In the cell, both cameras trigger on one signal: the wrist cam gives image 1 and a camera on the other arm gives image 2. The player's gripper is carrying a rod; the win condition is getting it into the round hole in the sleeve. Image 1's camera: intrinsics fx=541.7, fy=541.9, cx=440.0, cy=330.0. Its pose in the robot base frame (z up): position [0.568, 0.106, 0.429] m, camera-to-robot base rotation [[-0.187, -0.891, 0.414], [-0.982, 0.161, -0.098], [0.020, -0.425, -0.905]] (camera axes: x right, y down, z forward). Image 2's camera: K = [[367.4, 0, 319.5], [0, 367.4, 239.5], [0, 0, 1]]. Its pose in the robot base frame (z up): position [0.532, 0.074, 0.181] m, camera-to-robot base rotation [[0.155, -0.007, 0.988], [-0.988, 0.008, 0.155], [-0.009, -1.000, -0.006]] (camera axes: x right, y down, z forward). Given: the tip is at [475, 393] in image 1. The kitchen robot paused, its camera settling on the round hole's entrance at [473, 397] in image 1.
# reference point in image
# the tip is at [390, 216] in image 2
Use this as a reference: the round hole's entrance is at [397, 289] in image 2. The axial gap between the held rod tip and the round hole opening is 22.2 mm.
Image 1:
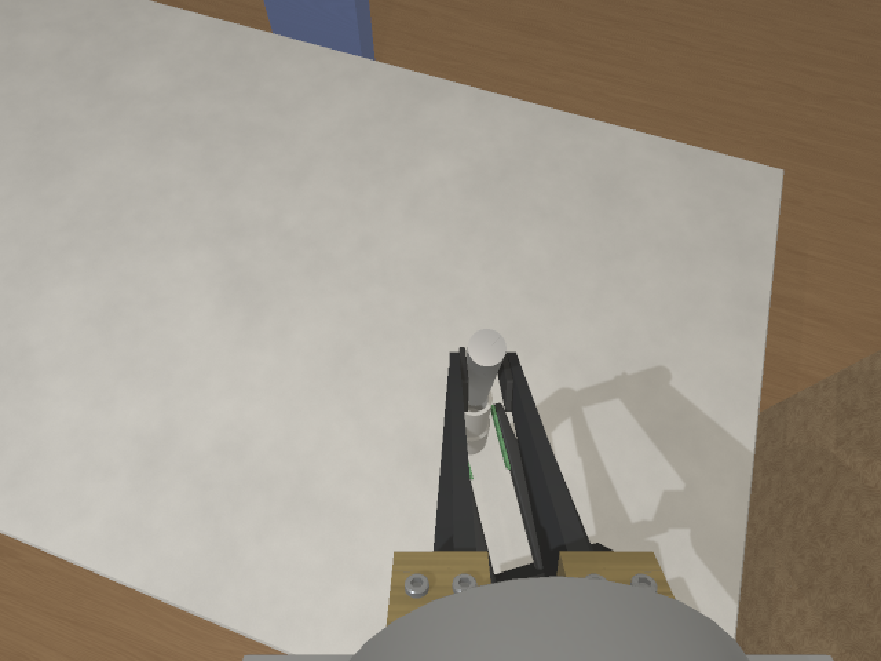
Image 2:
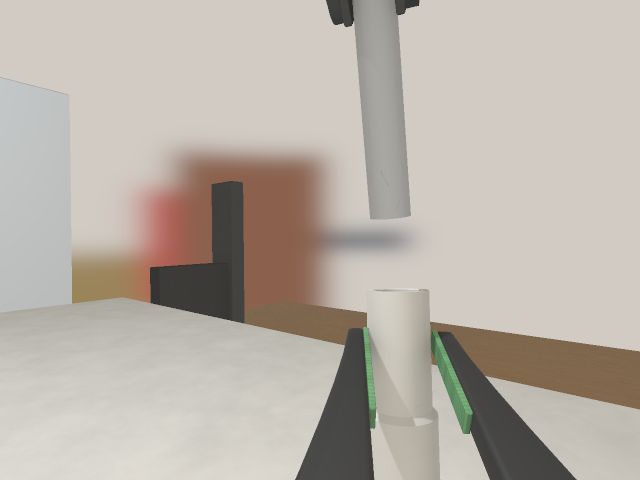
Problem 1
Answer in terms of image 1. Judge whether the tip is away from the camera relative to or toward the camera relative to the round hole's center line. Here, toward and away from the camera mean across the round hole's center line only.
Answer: toward
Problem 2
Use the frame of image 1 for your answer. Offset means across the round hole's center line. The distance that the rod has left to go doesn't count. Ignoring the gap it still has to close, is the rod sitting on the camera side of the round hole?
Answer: Yes
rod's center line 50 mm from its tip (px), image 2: [377, 40]
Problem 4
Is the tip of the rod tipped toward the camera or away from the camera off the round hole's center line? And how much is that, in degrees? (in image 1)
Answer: away, 13°
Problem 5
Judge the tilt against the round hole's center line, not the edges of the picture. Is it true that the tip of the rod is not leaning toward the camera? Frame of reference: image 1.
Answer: Yes
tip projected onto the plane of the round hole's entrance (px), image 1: [473, 409]
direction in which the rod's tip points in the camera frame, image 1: [0.02, 0.27, 0.96]
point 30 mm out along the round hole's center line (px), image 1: [477, 373]
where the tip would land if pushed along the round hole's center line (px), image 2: [392, 291]
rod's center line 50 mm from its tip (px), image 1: [480, 371]
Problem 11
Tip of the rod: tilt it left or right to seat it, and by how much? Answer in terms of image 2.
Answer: Left by 3°
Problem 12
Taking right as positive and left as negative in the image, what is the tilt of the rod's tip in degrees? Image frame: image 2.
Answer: 3°
